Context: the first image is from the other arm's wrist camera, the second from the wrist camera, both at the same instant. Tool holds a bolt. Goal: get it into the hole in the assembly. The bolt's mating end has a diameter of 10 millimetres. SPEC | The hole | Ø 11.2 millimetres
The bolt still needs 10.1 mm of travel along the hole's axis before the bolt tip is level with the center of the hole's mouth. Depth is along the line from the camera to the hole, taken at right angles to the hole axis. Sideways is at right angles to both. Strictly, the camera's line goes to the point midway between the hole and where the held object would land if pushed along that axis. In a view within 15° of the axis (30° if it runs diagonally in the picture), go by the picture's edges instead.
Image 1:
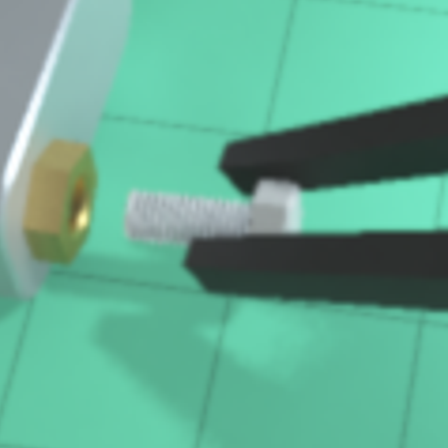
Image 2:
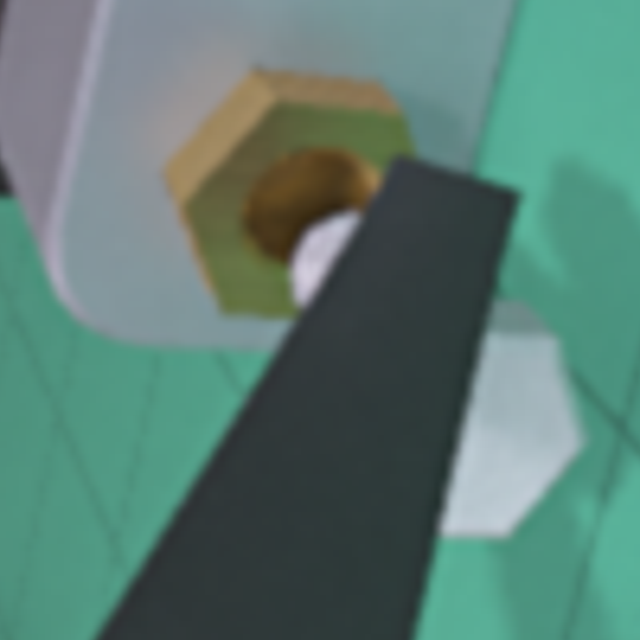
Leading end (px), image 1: x=130, y=215
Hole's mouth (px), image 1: x=79, y=205
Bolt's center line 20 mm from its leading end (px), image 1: x=234, y=225
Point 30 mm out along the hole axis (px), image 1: x=233, y=232
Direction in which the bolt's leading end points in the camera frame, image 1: [-0.99, -0.10, 0.07]
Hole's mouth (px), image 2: x=313, y=214
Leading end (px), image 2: x=348, y=268
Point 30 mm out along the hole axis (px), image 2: x=429, y=386
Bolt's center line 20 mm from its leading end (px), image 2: x=426, y=372
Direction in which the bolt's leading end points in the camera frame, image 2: [-0.43, -0.28, 0.86]
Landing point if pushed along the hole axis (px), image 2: x=313, y=215
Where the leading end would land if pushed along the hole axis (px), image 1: x=79, y=206
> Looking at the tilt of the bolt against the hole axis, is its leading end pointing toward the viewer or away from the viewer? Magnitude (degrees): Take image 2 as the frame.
Away, 4 deg
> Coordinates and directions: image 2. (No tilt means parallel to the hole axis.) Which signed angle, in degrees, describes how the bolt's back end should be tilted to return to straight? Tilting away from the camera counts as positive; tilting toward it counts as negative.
+4°
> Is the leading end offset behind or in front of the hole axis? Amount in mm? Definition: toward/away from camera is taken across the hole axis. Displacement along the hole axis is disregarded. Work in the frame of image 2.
Behind, 0.1 mm
